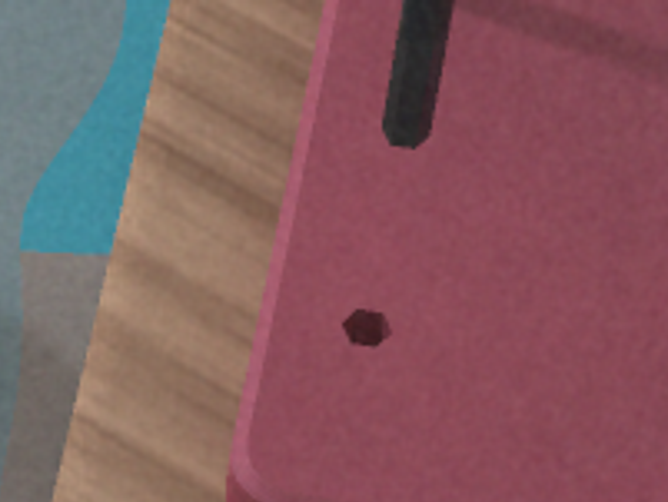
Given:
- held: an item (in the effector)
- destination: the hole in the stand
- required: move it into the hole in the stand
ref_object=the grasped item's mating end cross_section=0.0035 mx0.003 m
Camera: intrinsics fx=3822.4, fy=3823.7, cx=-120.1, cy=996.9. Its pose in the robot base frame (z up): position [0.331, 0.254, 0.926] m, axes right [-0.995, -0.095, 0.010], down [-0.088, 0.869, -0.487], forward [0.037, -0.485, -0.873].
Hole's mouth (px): [366, 328]
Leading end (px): [405, 134]
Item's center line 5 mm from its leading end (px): [414, 82]
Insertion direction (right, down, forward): [-0.01, 0.49, 0.87]
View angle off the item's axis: 46°
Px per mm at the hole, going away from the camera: 10.5
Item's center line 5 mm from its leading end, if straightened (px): [414, 84]
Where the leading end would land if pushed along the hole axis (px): [370, 319]
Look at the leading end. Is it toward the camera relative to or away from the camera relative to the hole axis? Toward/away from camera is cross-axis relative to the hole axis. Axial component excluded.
Away
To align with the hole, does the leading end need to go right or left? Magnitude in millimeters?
Left, 0.1 mm
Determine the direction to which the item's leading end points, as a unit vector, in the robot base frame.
[0.00, 0.05, -1.00]
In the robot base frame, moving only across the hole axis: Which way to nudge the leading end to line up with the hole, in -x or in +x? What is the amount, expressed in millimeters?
+x, 0.2 mm
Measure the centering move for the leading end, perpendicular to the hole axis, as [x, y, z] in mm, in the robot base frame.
[0.2, 0.8, 0.0]
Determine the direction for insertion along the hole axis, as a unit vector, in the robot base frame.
[0.00, 0.00, -1.00]
